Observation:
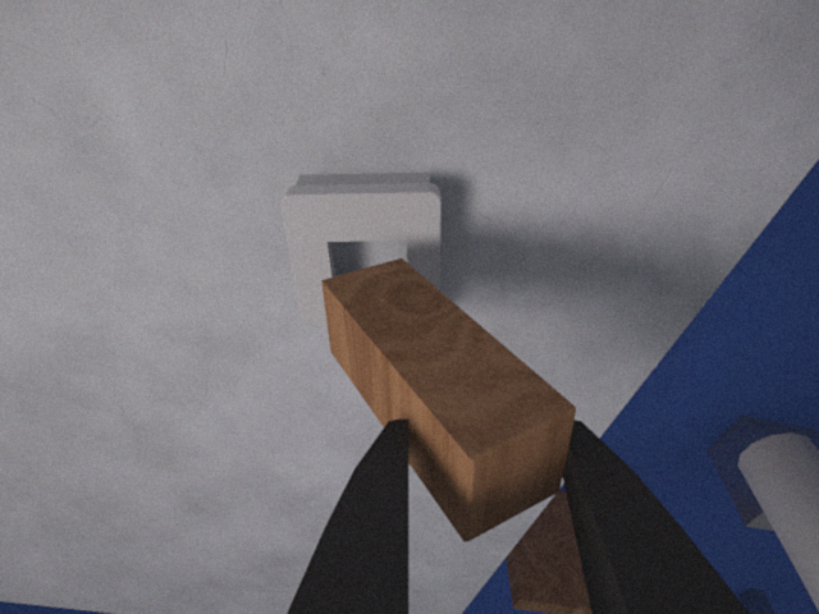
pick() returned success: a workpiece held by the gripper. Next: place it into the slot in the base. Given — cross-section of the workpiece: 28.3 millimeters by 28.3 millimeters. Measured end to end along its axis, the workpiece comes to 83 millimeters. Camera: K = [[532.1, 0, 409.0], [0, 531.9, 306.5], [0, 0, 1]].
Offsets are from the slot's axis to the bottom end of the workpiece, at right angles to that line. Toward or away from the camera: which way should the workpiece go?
Away from the camera

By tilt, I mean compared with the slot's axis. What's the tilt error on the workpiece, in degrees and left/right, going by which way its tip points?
28° left

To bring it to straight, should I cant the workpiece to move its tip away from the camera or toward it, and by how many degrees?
Tip toward the camera, 10°

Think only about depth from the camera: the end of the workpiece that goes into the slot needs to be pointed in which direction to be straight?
Toward the camera
